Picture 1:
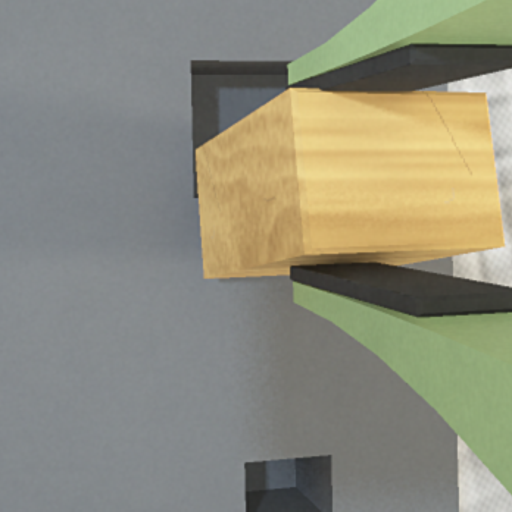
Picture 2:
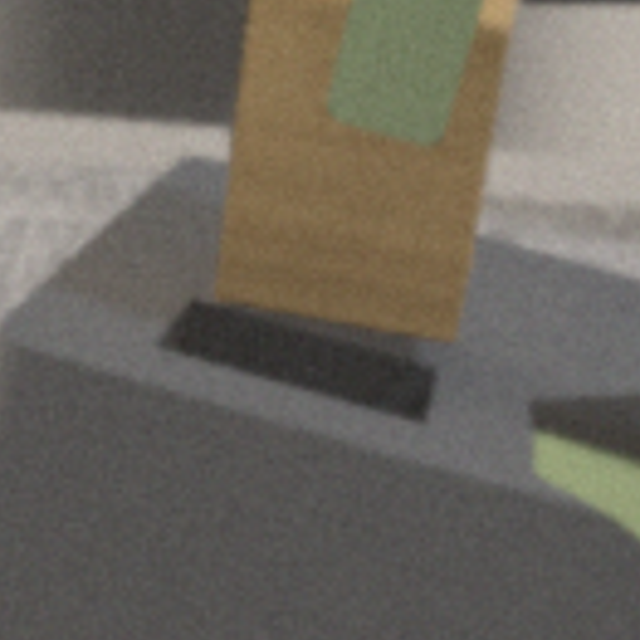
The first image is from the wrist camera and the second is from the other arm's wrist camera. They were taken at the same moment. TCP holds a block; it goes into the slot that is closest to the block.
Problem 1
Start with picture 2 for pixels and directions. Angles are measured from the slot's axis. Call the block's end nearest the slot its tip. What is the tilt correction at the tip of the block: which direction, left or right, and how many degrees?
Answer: Left, 6°
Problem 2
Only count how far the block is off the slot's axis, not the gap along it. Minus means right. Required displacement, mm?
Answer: 2.9 mm
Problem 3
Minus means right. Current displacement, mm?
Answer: -2.9 mm
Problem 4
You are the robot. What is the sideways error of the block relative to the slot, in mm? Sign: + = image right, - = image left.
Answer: +2.9 mm
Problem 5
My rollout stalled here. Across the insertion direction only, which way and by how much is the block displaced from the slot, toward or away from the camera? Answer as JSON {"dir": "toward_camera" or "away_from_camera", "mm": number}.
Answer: {"dir": "away_from_camera", "mm": 15.0}
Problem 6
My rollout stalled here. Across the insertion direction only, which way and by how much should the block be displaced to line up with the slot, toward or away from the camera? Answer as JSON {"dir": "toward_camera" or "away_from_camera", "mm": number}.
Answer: {"dir": "toward_camera", "mm": 15.0}
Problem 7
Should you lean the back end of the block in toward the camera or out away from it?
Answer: away
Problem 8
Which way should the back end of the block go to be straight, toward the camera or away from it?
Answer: Away from the camera, by 9°.
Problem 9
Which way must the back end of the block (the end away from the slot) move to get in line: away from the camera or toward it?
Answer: Away from the camera
